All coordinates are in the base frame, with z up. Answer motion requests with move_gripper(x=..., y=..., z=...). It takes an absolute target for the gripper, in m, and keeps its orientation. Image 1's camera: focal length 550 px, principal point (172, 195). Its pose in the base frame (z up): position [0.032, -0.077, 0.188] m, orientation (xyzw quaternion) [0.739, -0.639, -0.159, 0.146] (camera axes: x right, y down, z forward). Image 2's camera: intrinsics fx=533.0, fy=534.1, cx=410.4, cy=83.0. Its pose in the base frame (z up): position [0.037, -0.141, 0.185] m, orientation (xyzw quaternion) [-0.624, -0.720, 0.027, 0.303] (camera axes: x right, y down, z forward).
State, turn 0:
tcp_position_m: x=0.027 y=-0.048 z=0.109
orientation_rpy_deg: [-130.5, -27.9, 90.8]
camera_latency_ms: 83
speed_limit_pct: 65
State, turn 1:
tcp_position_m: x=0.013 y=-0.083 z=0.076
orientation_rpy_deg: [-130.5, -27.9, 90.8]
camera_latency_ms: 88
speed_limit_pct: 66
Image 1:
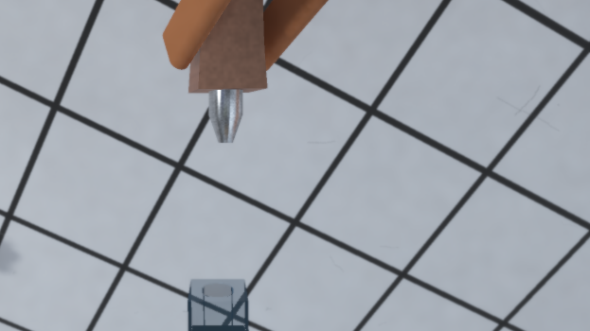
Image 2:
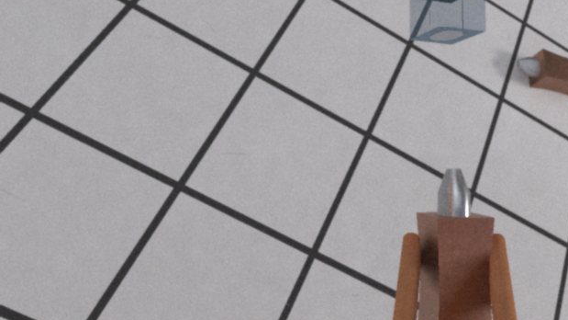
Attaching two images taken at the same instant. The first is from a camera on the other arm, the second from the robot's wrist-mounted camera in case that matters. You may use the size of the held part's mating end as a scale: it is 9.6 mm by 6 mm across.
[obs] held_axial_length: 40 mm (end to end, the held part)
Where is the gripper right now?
x=0.013 y=-0.083 z=0.076
